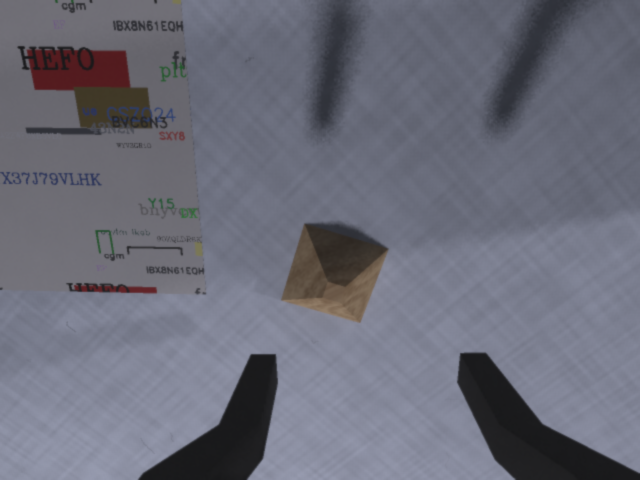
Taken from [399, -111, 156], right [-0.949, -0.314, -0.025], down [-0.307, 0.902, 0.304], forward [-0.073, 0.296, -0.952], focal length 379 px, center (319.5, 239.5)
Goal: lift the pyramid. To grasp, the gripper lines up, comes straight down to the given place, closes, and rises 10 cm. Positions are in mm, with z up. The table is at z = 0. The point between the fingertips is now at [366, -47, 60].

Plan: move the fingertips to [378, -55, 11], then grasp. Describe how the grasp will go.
It slips out of the fingers as they lift.

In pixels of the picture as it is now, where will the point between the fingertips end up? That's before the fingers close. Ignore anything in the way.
[334, 271]

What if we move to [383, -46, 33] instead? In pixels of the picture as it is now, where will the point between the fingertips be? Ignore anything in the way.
[312, 312]

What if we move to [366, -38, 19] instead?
[349, 324]

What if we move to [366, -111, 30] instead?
[427, 154]

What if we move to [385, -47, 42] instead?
[308, 320]
